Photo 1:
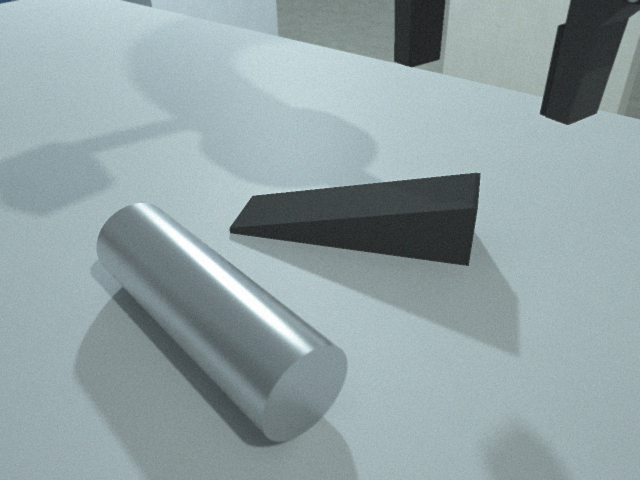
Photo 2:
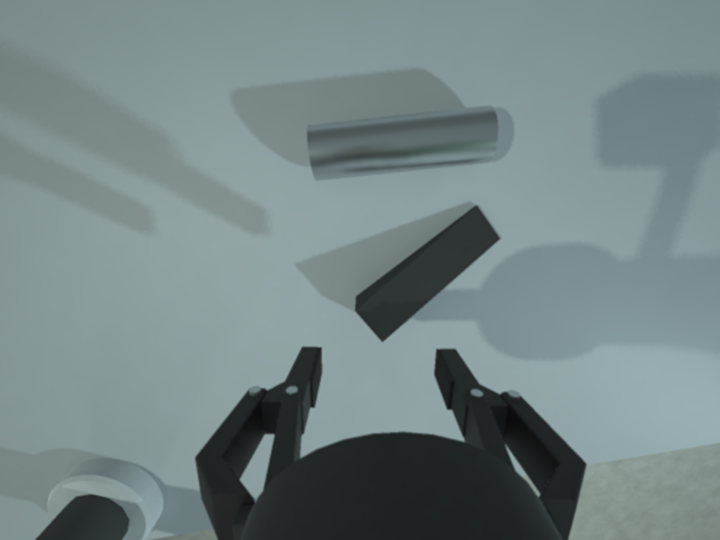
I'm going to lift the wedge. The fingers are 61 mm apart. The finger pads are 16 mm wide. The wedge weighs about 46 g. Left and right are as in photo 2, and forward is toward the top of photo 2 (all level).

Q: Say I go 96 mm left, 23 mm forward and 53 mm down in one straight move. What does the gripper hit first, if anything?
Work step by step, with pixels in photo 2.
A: Path of the gripper's tip: (378, 360) to (236, 287)
Height above the table: 72 mm to 18 mm
Nothing is in the way.
Answer: Nothing
